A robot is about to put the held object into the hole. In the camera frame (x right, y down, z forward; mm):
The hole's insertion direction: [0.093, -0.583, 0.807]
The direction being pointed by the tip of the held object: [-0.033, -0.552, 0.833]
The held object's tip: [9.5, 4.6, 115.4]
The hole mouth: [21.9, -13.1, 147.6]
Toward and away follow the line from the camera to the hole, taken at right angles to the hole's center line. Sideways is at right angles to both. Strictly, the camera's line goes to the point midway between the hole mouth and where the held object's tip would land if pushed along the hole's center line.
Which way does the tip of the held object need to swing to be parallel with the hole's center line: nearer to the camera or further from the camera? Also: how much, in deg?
1.7 degrees nearer
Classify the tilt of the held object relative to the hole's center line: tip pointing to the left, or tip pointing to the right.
left
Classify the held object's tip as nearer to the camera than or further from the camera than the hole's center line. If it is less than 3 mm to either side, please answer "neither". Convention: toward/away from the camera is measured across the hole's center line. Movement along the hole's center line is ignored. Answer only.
nearer
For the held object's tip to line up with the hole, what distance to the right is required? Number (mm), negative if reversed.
9
